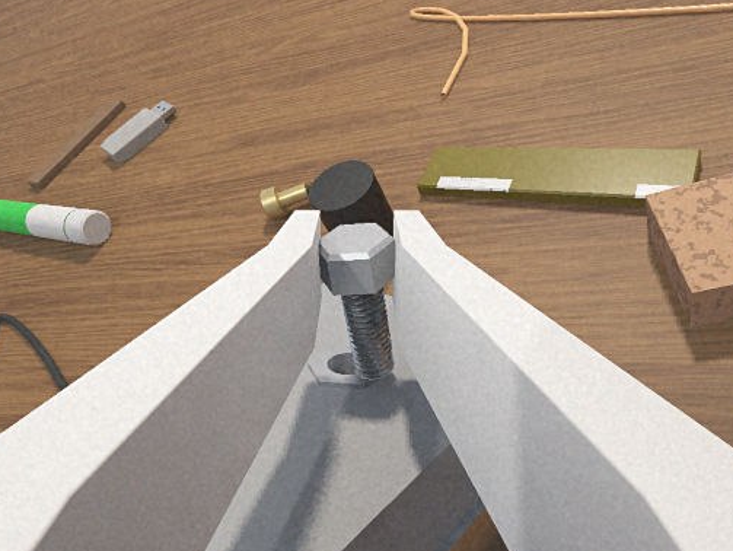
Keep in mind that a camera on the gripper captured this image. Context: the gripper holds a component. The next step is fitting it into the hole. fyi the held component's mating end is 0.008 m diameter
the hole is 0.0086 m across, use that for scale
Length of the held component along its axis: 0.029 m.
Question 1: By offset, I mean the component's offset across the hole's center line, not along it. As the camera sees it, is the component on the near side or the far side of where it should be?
the near side
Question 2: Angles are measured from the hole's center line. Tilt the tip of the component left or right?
Left
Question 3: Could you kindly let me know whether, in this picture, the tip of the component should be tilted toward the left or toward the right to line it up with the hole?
The tip should be tilted toward the left.
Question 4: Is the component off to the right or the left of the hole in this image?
The right
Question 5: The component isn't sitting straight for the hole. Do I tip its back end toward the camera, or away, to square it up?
Away
